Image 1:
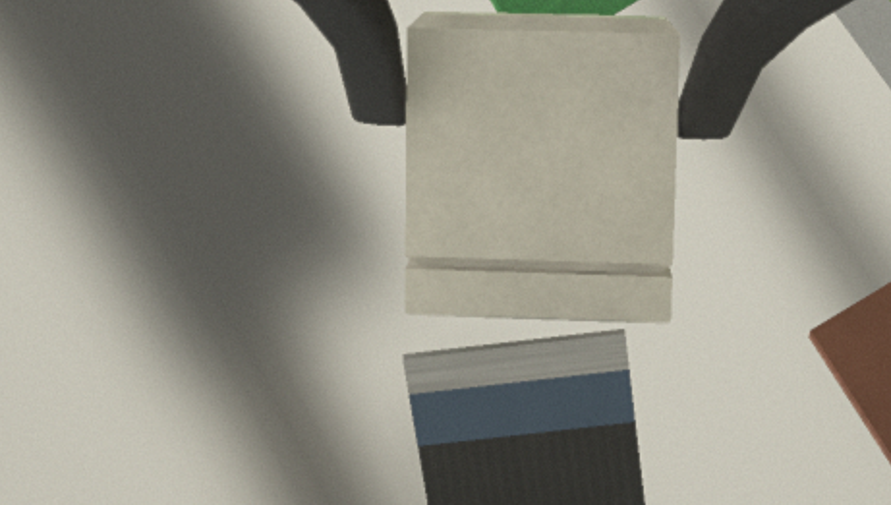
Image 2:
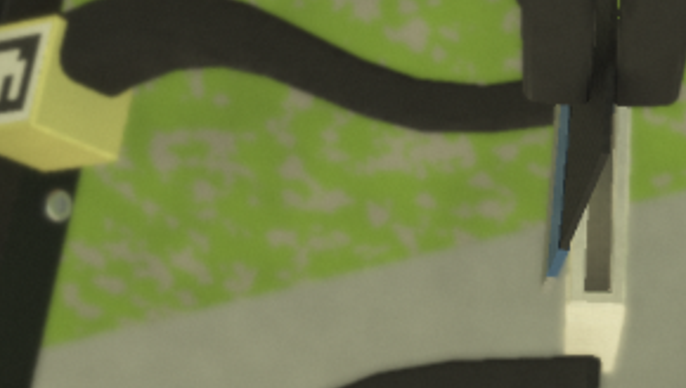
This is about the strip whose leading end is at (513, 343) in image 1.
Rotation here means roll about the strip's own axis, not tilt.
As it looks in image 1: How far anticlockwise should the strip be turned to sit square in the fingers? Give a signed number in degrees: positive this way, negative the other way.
-2.2
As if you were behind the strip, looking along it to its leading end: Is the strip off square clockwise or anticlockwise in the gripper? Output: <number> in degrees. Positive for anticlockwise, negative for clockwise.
-2.2
